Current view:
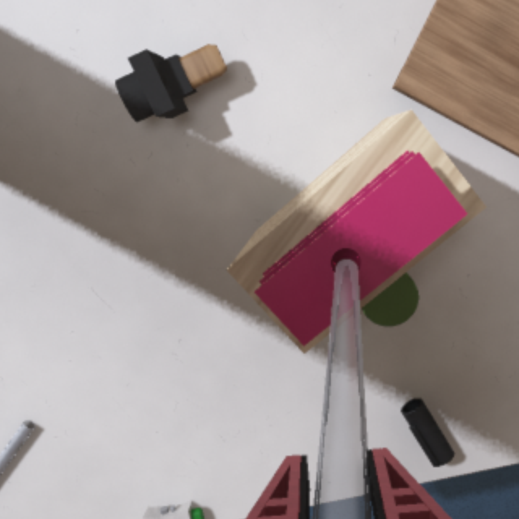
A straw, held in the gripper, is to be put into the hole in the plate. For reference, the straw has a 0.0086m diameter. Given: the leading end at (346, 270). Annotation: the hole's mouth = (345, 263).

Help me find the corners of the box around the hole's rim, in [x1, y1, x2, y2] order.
[330, 248, 361, 277]
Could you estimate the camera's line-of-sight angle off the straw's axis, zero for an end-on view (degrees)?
15 deg
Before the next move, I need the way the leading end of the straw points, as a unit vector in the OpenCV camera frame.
[0.04, -0.30, 0.95]
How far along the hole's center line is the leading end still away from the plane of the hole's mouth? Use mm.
Hard to tell from nearly end-on: roughly 0 to 13 mm. A look from the side would settle it.
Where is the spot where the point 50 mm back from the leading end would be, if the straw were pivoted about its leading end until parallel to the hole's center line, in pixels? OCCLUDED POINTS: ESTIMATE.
(352, 308)
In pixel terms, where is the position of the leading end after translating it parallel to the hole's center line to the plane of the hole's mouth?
(346, 268)
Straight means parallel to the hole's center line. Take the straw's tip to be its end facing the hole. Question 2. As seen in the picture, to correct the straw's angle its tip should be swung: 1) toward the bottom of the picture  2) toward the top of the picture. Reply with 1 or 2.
1
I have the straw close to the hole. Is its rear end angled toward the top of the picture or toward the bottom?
Bottom
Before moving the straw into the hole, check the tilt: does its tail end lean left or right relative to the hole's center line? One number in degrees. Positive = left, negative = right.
2
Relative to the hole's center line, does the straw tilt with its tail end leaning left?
yes
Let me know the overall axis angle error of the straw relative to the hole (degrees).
3 deg
